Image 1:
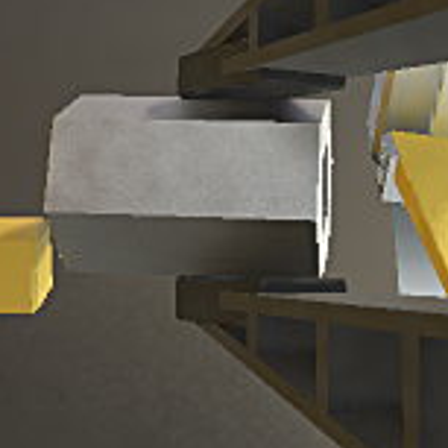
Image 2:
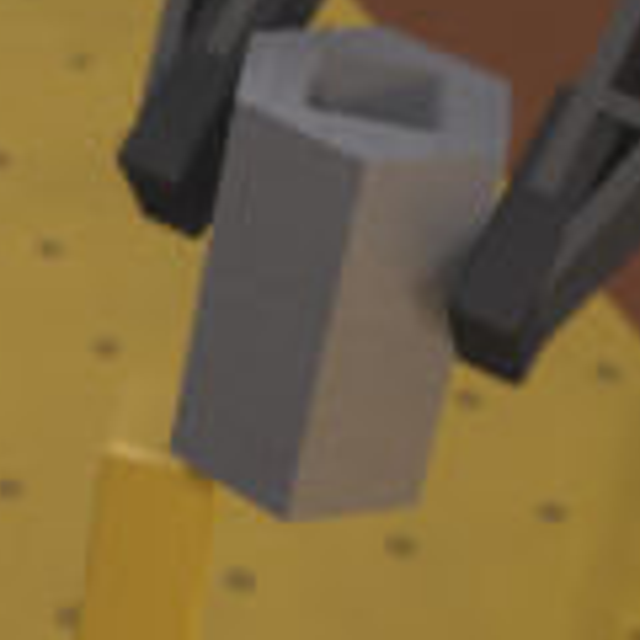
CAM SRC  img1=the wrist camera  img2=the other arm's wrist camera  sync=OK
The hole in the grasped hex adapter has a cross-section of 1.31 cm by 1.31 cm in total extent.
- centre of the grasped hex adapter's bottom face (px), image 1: [71, 181]
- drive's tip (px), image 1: [44, 265]
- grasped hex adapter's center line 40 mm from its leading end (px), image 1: [312, 188]
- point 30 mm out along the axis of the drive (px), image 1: [225, 266]
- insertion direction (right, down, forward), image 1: [-1.00, 0.00, 0.02]
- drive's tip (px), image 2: [173, 420]
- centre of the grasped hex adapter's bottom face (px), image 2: [297, 439]
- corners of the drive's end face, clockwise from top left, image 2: [135, 377], [231, 401], [212, 466], [113, 440]
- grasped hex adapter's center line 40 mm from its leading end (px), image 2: [371, 107]
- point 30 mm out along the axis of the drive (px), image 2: [210, 200]
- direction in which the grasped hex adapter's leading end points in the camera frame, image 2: [-0.12, 0.88, 0.46]
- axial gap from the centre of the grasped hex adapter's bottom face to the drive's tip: 4 mm
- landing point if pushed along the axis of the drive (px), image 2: [290, 471]
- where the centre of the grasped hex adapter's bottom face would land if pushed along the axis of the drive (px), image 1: [44, 181]
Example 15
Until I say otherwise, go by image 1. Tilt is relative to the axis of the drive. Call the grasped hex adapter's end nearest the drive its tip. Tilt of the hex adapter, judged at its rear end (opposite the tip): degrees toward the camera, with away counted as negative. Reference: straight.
6.5°
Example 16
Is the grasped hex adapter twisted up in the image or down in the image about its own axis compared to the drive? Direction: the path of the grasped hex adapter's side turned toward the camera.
down
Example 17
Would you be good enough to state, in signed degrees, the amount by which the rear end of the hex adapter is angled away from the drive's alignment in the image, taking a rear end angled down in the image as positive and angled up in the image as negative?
+1.5°
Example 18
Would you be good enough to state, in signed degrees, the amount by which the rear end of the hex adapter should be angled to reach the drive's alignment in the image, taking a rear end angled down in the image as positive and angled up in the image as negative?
-1.5°
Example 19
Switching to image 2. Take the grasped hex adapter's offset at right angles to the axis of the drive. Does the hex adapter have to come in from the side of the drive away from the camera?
No
